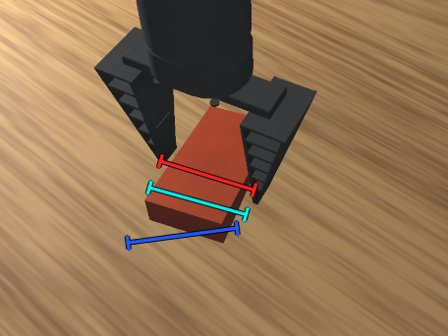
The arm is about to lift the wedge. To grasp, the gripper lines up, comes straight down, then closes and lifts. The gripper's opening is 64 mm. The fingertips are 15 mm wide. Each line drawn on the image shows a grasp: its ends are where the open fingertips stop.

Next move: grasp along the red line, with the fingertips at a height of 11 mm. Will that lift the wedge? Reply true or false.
true
